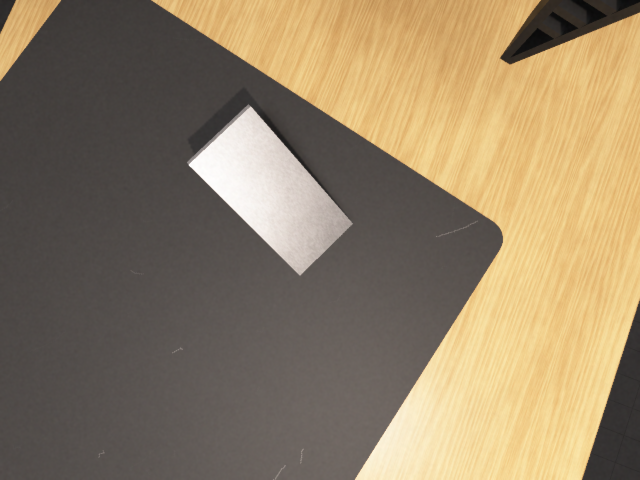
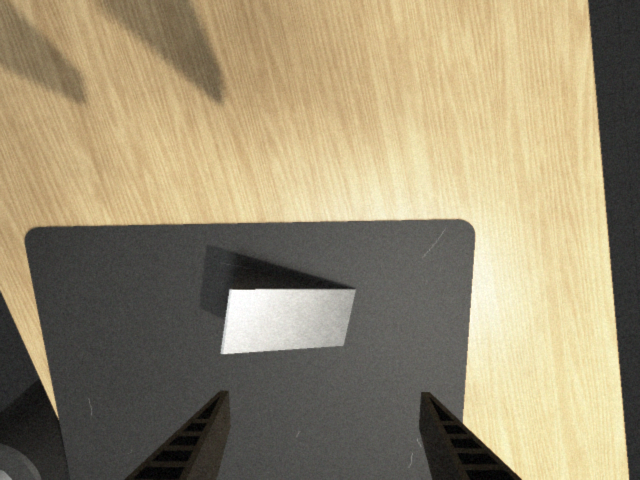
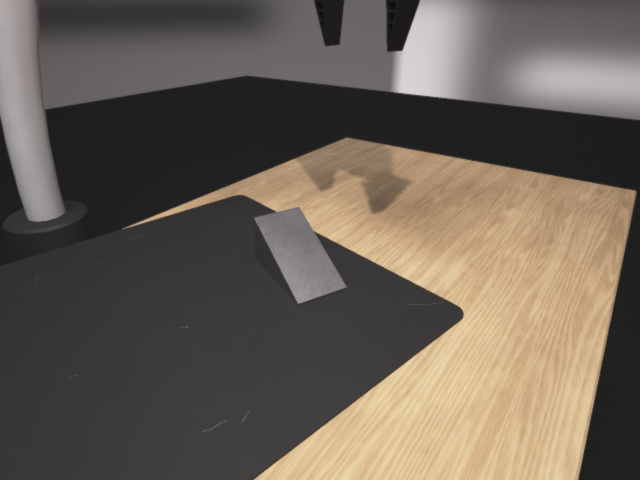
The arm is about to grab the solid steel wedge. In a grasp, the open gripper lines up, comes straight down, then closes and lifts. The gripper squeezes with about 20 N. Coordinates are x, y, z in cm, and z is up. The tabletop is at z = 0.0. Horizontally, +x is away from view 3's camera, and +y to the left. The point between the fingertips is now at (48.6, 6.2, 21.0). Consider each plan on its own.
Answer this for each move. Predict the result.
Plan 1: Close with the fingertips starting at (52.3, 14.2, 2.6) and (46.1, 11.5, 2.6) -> It slips out of the fingers as they lift.
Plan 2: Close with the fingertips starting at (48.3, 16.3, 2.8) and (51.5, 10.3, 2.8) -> It's held firmly, and lifts cleanly.
